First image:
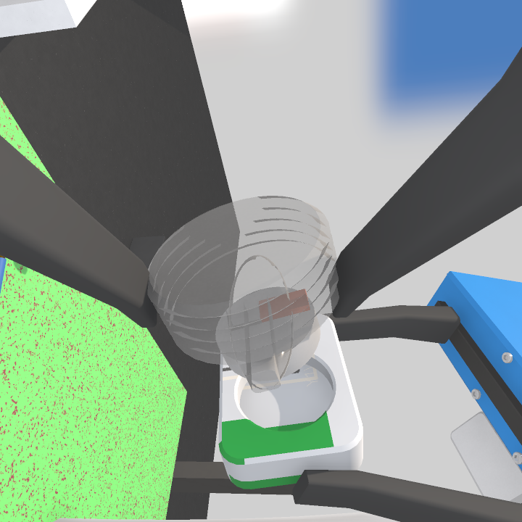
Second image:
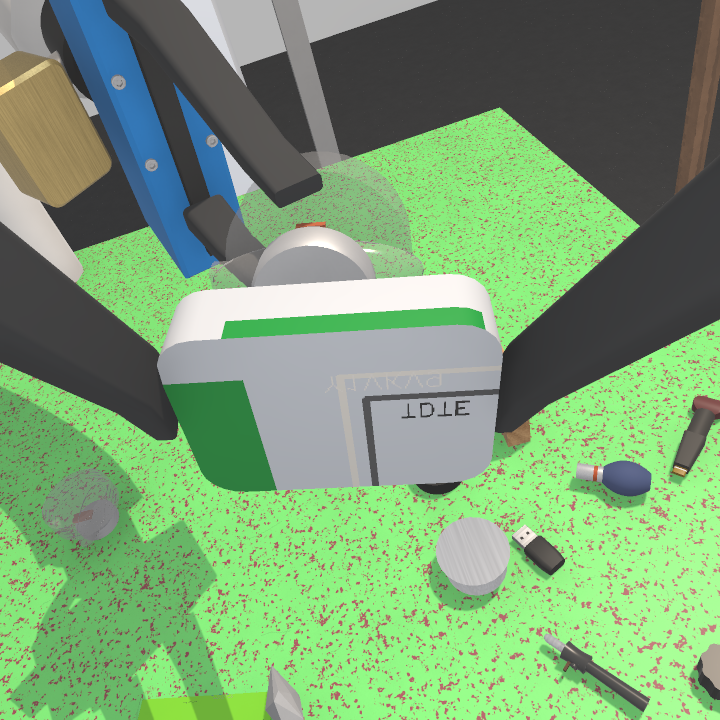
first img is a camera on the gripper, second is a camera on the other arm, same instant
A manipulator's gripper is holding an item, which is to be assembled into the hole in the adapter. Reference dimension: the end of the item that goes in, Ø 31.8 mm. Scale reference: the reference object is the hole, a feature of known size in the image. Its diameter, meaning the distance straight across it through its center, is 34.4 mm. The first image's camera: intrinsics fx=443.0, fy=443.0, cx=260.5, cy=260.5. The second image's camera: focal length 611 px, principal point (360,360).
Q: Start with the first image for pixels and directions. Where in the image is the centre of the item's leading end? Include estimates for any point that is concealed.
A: (272,342)
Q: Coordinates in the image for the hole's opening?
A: (284,386)
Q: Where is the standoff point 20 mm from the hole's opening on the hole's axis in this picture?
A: (278,347)
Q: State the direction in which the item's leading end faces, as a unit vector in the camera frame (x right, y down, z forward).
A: [0.29, 0.78, 0.56]
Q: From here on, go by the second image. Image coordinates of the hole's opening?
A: (315,365)
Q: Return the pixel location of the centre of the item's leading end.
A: (313,301)
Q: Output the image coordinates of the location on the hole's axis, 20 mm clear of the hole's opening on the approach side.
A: (320,308)
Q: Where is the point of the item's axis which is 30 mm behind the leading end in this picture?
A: (321,250)
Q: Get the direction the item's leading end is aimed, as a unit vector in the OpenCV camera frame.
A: [-0.02, 0.57, -0.82]
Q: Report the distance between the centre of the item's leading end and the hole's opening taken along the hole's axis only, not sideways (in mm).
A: 25 mm
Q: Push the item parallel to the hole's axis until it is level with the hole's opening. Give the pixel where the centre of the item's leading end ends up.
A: (306,370)
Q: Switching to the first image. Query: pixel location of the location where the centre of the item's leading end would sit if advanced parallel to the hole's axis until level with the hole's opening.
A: (280,391)
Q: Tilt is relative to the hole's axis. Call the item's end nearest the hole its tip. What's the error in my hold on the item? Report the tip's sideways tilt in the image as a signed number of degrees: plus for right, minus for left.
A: 9°
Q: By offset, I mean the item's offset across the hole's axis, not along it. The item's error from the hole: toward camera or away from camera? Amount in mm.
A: Toward camera, 2 mm.
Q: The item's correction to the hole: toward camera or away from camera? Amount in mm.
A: Away from camera, 2 mm.
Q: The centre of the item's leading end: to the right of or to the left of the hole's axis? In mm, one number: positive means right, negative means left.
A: -2
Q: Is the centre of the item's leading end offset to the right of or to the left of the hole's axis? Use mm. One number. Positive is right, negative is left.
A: -2
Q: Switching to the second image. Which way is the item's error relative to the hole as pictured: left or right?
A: Left
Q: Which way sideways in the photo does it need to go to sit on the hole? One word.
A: right
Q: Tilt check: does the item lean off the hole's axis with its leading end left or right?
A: left
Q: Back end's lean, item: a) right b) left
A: a
